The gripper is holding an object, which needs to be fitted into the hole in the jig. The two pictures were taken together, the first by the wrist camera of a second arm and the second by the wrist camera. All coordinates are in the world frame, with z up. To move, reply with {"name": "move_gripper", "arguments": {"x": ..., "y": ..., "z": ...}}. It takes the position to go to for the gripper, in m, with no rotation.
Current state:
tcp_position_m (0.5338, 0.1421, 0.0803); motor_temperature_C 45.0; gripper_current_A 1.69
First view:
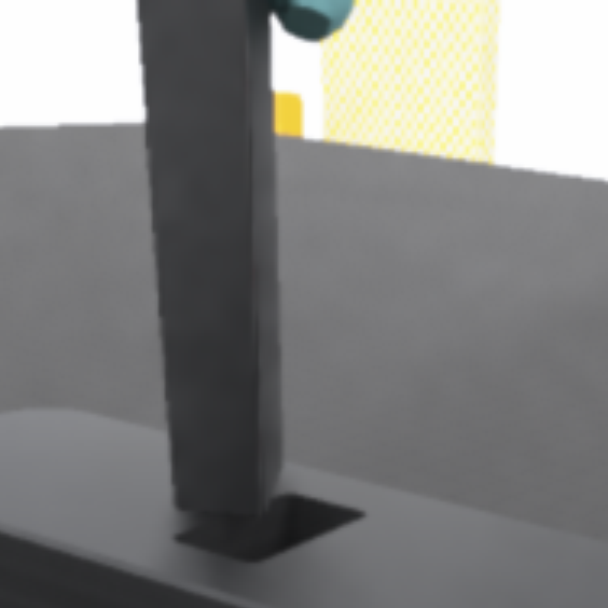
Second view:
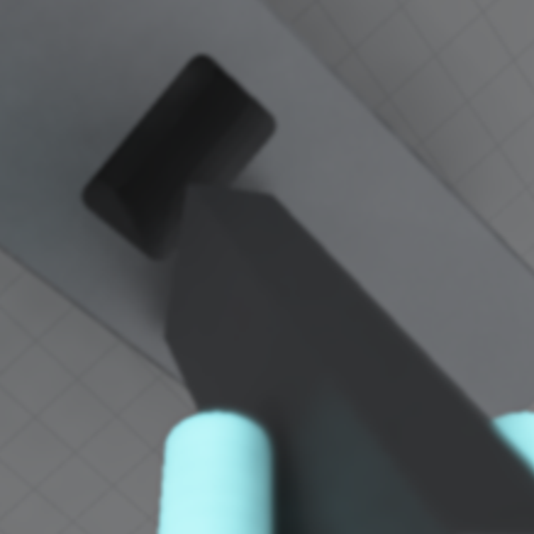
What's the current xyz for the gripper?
(0.5338, 0.1421, 0.0803)
